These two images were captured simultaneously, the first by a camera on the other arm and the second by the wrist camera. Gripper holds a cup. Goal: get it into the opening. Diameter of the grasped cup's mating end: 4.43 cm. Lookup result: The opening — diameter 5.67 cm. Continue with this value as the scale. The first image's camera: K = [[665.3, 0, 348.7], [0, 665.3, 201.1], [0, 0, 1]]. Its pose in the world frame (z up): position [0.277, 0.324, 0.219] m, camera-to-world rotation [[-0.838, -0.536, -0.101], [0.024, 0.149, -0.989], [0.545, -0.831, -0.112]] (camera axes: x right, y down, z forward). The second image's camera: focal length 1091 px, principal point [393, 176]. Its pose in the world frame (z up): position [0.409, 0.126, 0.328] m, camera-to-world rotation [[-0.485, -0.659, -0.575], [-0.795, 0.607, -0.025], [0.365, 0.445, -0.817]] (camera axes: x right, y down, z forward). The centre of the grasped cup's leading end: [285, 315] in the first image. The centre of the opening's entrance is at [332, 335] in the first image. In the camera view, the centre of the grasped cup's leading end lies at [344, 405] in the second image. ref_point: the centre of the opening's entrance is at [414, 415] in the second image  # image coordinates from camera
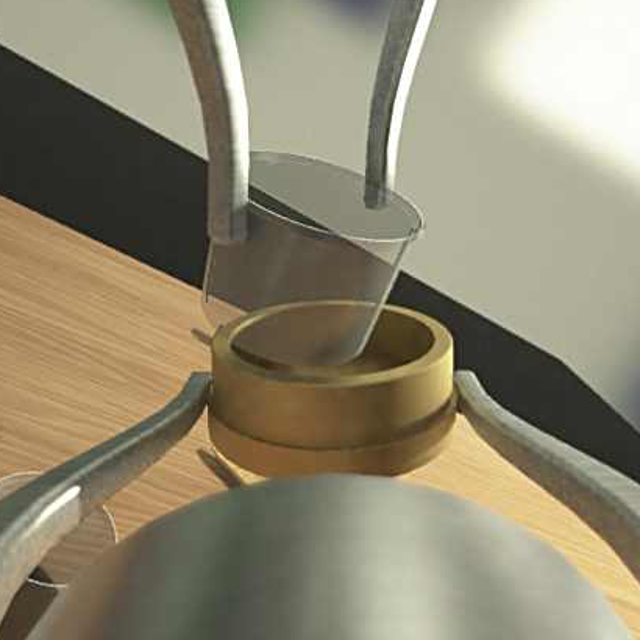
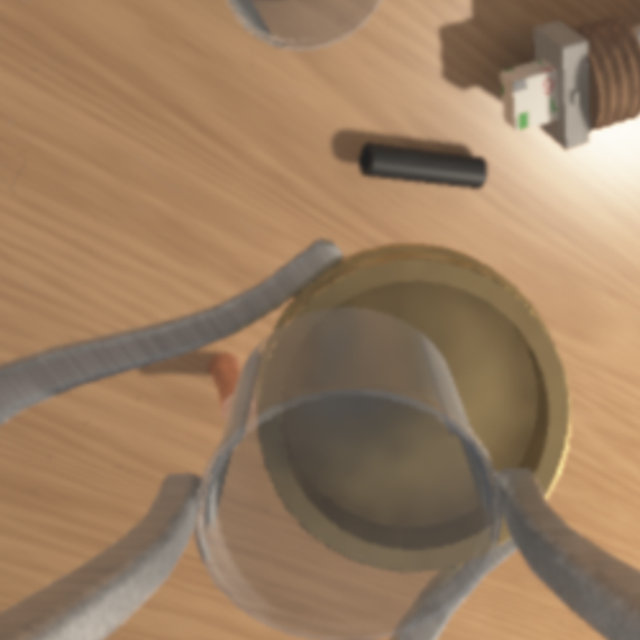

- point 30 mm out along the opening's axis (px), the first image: [331, 228]
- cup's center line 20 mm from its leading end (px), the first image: [306, 247]
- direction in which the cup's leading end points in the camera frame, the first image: [-0.29, 0.90, 0.32]
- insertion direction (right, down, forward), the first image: [0.00, 0.99, 0.15]
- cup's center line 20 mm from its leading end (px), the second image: [347, 465]
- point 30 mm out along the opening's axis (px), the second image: [424, 453]
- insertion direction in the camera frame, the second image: [-0.04, -0.01, 1.00]
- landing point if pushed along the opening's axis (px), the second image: [345, 396]
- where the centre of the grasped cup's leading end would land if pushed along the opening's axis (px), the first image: [286, 347]
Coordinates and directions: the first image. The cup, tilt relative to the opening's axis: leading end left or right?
left
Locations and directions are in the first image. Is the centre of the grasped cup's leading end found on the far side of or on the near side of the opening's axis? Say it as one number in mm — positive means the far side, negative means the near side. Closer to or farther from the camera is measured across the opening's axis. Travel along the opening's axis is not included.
-9
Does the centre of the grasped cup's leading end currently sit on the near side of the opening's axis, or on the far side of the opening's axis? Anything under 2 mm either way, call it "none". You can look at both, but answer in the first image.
near side
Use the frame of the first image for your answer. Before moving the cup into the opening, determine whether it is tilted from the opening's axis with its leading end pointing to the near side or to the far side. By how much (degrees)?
far side, 12 degrees
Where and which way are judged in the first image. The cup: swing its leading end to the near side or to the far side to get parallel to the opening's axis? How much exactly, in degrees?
near side, 12 degrees
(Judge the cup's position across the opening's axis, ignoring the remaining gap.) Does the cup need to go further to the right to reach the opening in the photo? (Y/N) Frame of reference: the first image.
Y
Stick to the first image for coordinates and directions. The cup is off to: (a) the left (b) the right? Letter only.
a
